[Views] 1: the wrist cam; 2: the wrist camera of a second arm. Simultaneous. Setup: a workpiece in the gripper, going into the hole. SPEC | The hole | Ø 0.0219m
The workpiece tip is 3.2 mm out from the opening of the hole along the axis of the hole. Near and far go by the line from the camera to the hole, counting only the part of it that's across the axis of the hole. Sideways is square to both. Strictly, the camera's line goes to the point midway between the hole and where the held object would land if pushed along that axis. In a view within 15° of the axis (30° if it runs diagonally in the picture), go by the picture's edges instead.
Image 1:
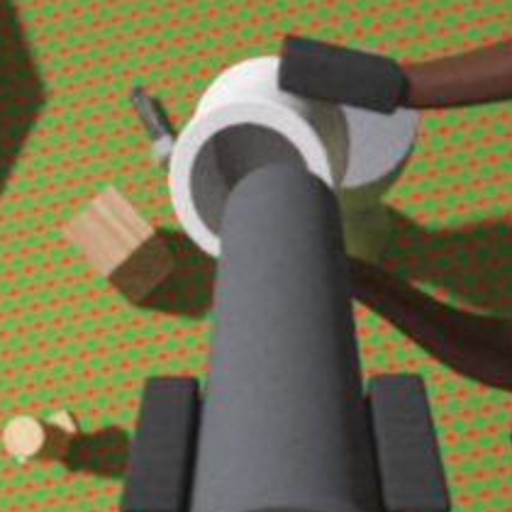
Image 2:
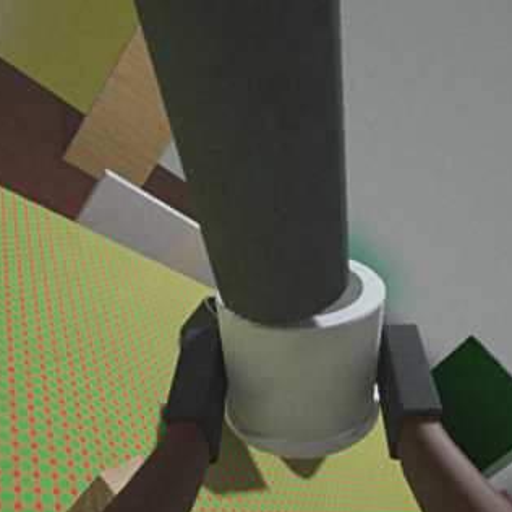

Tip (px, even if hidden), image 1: (282, 219)
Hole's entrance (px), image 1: (250, 190)
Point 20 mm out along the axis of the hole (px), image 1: (229, 234)
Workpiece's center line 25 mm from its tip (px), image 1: (282, 302)
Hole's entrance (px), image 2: (299, 285)
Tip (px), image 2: (284, 285)
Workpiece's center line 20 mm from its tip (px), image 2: (263, 152)
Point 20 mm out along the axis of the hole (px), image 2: (296, 158)
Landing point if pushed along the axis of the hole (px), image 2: (285, 304)
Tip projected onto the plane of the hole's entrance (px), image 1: (284, 213)

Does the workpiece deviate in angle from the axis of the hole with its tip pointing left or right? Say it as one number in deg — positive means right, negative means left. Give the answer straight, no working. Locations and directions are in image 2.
5

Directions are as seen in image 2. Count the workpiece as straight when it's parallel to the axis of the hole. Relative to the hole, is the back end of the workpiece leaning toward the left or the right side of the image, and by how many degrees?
Toward the left side, 5 degrees

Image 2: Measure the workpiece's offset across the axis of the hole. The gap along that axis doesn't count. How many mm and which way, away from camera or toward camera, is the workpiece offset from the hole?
6.5 mm toward the camera.

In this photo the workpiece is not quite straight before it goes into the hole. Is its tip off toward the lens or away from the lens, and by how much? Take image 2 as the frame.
Away from the lens, 9°

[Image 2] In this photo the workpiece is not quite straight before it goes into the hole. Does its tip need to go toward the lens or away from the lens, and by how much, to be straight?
Toward the lens, 9°
